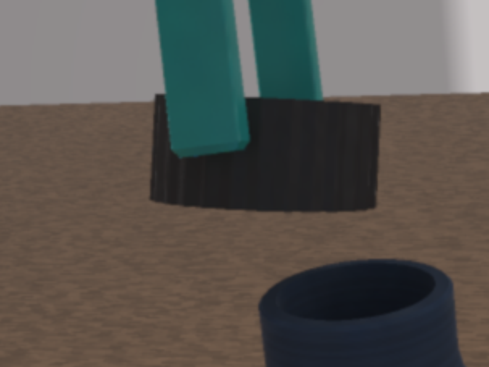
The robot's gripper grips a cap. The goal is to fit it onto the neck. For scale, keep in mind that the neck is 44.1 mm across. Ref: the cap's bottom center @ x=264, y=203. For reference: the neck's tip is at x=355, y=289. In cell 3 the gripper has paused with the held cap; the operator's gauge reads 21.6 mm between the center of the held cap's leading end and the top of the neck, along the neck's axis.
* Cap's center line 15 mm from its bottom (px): x=267, y=135
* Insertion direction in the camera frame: [0.08, 0.98, 0.20]
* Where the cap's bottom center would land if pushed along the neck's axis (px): x=275, y=294
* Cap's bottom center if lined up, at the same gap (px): x=346, y=197

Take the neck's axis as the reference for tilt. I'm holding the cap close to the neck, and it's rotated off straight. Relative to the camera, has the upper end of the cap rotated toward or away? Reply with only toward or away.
away
